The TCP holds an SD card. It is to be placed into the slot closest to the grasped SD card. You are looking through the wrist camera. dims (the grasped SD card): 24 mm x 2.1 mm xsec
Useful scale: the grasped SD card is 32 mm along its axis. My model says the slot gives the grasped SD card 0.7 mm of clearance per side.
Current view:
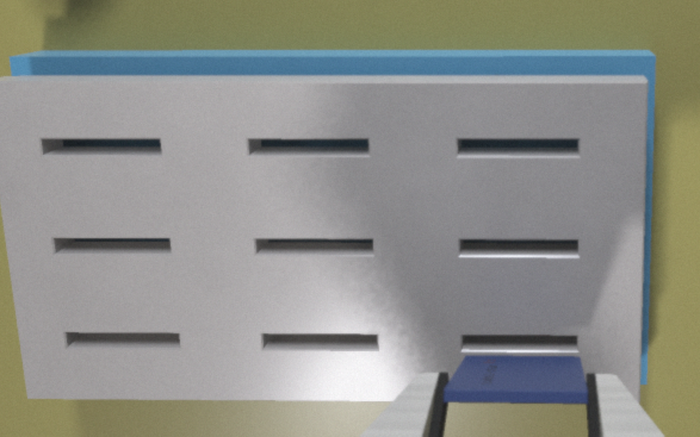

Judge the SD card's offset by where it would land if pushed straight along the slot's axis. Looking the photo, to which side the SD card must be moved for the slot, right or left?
Left
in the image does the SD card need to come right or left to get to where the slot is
left
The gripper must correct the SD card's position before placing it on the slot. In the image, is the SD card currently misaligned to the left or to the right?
To the right
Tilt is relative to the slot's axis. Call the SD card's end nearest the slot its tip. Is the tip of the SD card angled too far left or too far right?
Too far right
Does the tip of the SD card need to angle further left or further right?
Further left
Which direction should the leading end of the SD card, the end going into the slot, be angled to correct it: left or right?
left
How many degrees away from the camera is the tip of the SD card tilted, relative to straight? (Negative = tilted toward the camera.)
21°
